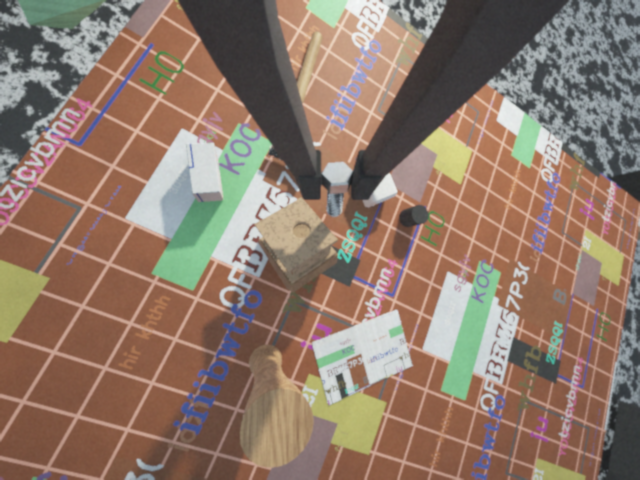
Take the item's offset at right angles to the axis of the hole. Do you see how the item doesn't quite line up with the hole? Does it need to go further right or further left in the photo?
It needs to go further left.

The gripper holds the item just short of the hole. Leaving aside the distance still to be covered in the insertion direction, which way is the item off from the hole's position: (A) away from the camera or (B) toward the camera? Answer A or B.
A

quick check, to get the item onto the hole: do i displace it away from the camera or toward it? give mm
toward the camera, 9.3 mm

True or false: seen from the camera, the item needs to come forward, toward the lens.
True
